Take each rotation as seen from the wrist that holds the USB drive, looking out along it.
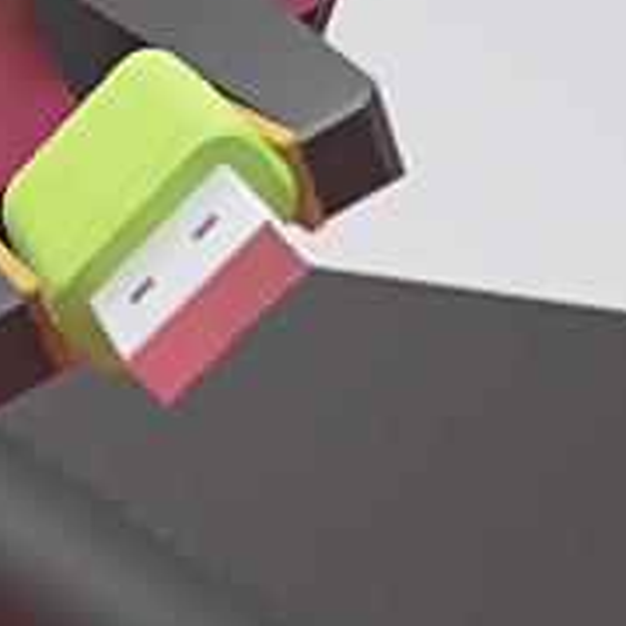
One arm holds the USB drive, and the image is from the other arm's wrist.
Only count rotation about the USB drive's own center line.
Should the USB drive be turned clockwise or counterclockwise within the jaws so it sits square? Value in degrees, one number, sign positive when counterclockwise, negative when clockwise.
19
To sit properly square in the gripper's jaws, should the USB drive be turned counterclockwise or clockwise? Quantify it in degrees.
19° counterclockwise
